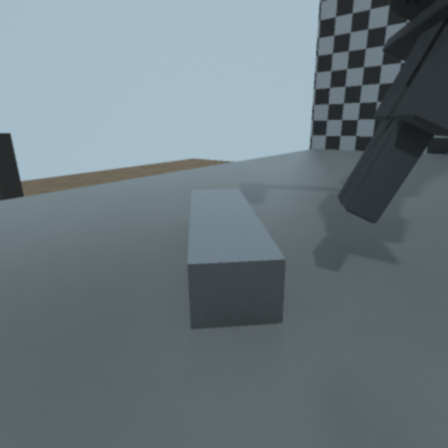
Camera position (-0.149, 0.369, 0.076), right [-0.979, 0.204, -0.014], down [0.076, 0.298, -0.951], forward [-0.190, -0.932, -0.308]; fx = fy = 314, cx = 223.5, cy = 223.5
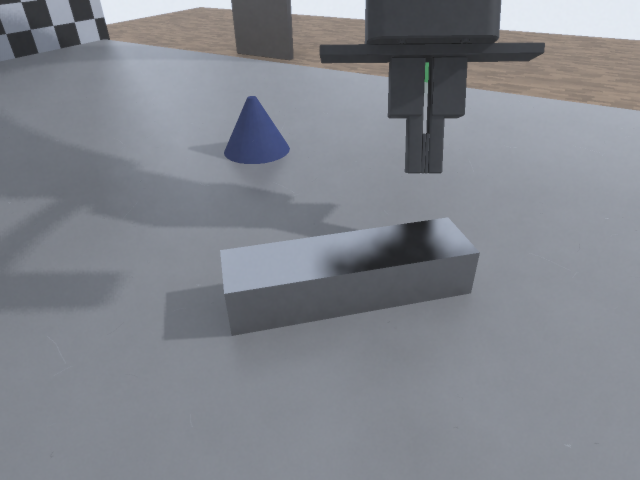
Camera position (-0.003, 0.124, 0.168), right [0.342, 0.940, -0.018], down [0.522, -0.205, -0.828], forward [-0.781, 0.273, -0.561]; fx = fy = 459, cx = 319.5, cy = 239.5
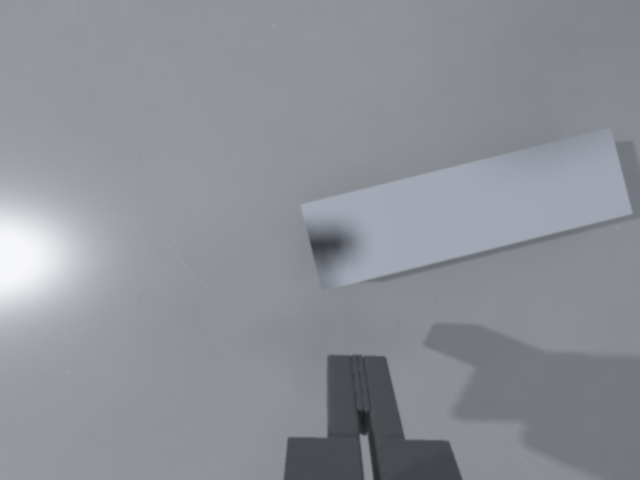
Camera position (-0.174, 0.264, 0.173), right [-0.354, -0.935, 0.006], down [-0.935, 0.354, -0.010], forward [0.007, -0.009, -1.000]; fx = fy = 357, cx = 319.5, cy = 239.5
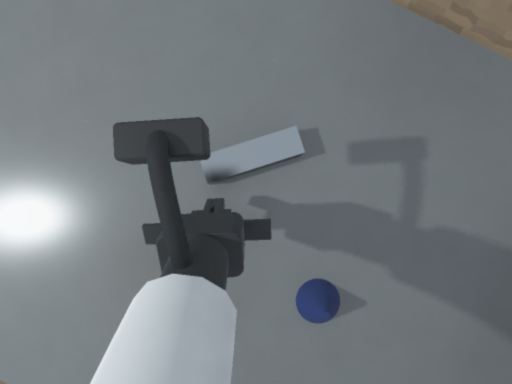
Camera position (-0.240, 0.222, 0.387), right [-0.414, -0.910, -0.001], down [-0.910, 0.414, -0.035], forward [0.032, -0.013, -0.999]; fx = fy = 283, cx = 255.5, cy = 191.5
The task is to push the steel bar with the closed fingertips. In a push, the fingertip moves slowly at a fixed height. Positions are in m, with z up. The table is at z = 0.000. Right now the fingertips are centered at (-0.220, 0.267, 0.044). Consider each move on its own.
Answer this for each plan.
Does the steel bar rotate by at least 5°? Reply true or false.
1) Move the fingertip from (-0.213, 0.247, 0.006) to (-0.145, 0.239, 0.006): true
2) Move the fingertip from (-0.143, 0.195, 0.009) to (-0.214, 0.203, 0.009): true
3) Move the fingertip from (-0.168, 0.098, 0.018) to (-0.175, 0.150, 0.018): false
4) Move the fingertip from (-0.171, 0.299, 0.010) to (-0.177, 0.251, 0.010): false
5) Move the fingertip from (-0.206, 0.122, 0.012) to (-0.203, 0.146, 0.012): false
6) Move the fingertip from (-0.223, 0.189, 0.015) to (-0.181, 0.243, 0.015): true
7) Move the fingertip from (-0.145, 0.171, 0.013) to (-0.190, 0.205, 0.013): true
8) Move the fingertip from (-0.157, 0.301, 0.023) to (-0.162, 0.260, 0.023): false
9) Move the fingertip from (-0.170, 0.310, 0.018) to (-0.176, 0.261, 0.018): false
